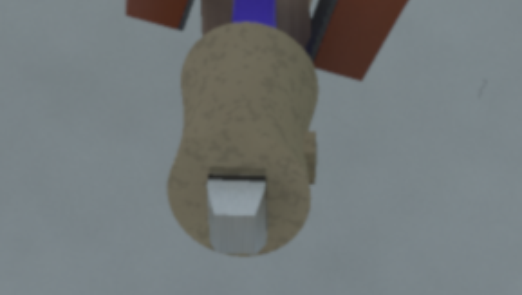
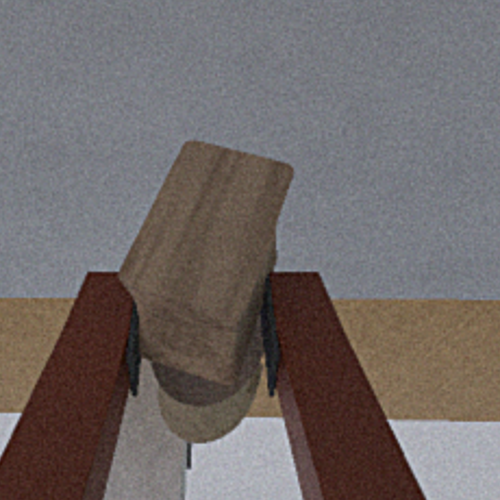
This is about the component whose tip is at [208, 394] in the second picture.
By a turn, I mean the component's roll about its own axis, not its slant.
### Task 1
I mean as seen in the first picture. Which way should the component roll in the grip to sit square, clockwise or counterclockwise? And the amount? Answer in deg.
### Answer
Clockwise, 19.2°

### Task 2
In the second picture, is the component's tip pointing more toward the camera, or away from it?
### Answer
Away

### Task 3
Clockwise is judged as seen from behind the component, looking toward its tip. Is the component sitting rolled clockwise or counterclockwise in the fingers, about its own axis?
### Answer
Clockwise
